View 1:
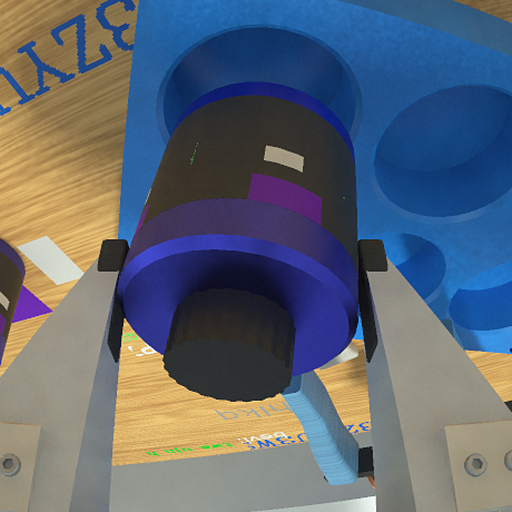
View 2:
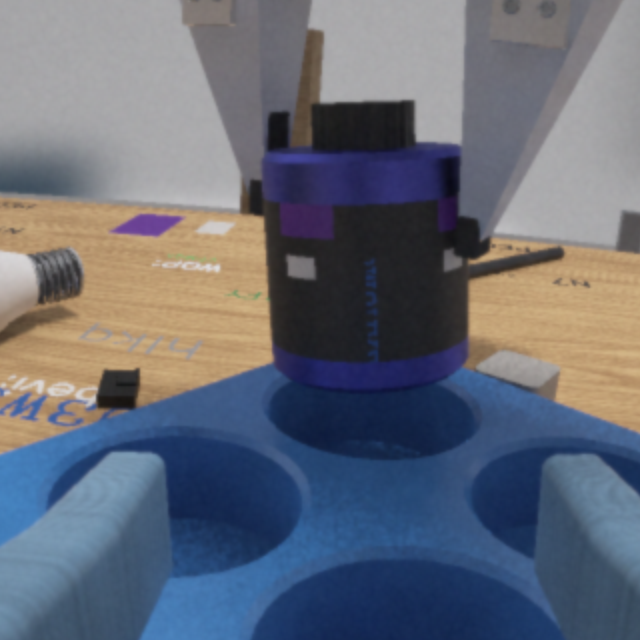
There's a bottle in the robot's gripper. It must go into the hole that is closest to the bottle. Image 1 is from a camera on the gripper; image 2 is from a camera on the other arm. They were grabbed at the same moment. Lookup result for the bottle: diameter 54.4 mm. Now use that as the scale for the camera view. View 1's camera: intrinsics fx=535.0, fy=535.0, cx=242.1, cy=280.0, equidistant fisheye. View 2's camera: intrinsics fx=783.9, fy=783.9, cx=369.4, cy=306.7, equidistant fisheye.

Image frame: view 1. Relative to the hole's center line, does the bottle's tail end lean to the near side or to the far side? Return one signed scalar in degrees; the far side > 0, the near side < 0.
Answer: -1

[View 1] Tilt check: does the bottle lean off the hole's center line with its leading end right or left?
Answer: right

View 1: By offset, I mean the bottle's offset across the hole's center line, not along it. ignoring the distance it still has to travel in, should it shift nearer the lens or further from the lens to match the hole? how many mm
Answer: nearer the lens, 4.1 mm

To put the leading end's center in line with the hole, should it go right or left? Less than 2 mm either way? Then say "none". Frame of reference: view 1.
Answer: none
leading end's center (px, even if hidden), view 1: [261, 157]
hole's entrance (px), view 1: [259, 117]
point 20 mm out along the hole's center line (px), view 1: [261, 157]
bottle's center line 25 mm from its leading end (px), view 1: [252, 217]
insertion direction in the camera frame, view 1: [0.00, -0.80, 0.61]
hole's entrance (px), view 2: [372, 404]
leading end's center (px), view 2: [370, 361]
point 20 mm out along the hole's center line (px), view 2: [377, 340]
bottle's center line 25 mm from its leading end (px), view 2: [368, 273]
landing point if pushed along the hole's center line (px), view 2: [367, 409]
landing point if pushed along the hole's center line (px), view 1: [260, 127]

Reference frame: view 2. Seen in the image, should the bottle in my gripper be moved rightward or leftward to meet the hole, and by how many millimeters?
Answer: Rightward, 1.5 mm

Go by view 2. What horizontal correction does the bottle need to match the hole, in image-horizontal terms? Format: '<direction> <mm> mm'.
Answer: right 1.5 mm

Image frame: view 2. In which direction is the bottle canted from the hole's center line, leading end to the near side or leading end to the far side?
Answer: near side
